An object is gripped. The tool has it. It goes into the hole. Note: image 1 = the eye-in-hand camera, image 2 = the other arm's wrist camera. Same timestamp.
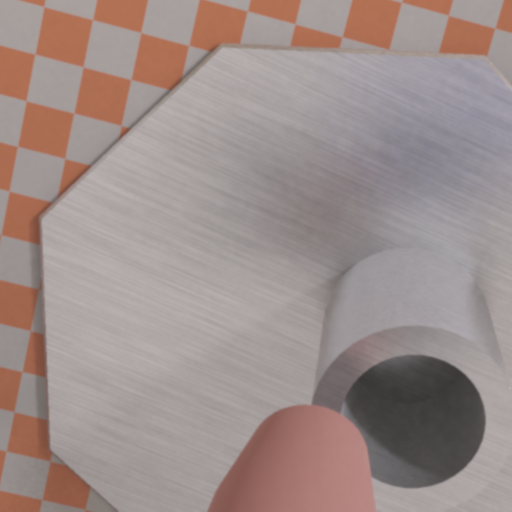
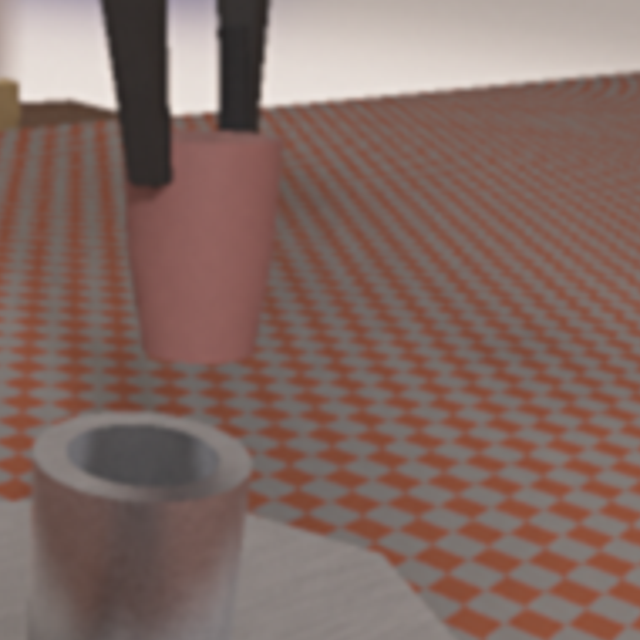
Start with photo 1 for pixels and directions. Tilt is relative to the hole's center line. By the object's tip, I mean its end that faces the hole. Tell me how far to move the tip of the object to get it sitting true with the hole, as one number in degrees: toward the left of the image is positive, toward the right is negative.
3°
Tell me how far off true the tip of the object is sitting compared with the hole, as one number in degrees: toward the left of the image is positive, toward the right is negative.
-3°
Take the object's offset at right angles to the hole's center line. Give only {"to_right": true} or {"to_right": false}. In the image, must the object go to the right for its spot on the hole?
{"to_right": true}
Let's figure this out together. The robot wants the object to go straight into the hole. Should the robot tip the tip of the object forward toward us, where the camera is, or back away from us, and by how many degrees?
Back away from us, 6 degrees.
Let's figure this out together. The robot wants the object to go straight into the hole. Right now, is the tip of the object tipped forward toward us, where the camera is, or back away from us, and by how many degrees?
Forward toward us, 6 degrees.
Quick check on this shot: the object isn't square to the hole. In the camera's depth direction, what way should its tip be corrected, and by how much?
Away from the camera, 6°
